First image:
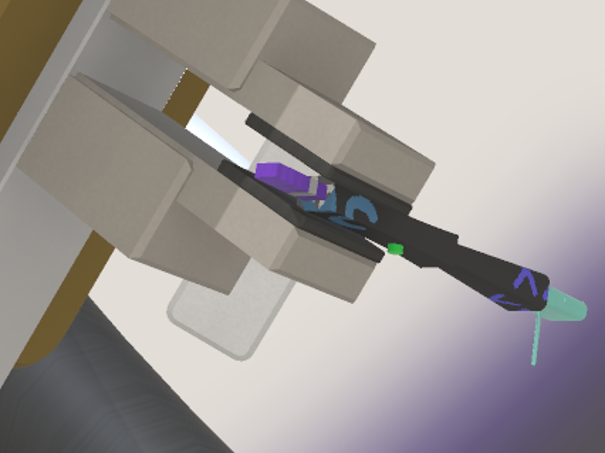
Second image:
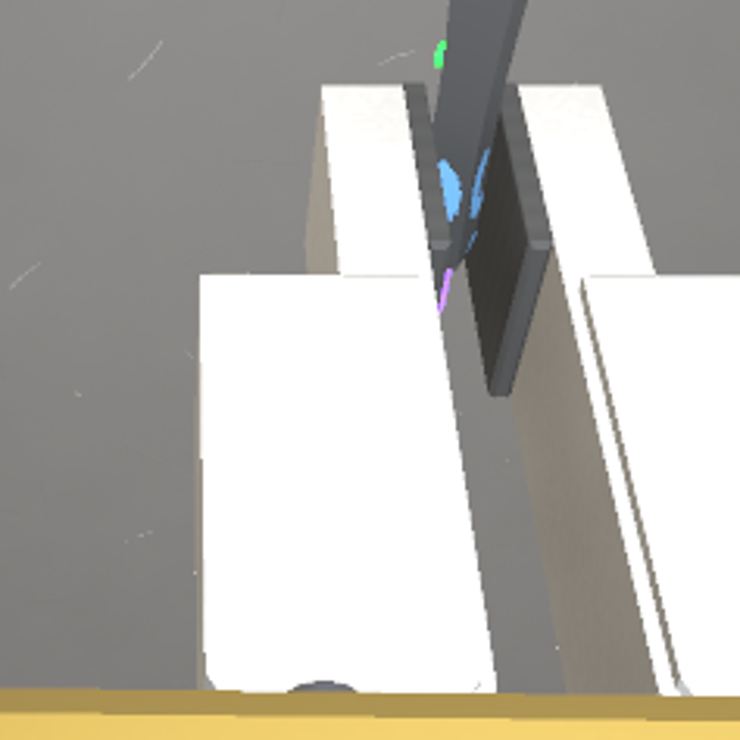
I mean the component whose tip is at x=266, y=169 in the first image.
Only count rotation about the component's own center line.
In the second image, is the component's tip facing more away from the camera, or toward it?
away
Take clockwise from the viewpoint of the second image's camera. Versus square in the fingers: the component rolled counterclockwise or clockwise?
clockwise
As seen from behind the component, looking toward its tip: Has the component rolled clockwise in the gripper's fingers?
yes
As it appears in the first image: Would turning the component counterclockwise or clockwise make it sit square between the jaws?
clockwise
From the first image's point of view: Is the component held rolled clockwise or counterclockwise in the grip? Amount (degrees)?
28° counterclockwise
